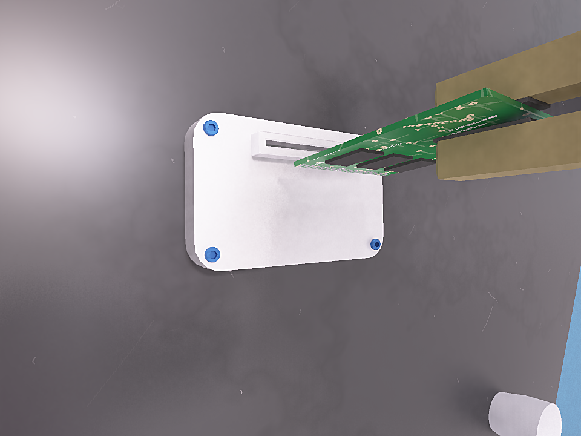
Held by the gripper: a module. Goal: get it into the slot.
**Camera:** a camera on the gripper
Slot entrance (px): [321, 149]
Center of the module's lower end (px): [343, 169]
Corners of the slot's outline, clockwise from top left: [266, 139], [366, 152], [366, 157], [266, 145]
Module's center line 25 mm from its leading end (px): [402, 152]
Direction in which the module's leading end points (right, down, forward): [-0.59, 0.11, 0.80]
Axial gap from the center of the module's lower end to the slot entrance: 5.3 mm
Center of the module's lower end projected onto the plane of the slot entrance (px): [334, 171]
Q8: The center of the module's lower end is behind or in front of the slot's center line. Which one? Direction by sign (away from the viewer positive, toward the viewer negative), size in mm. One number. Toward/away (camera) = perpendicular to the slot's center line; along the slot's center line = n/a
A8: 3.8
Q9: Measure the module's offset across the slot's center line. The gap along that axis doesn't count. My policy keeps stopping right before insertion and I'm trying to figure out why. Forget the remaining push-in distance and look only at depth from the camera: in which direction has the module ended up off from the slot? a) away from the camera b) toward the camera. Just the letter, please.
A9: a
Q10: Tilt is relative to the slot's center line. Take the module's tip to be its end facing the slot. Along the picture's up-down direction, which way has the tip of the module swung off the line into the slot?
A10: Downward
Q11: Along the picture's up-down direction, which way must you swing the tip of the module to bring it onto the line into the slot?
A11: Upward
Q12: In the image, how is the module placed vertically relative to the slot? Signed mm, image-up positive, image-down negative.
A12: -8.9 mm
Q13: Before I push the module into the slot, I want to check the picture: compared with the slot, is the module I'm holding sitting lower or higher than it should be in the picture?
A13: lower
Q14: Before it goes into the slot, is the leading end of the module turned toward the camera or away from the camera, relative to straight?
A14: toward
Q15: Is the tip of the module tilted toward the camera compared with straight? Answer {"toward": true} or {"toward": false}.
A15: {"toward": true}
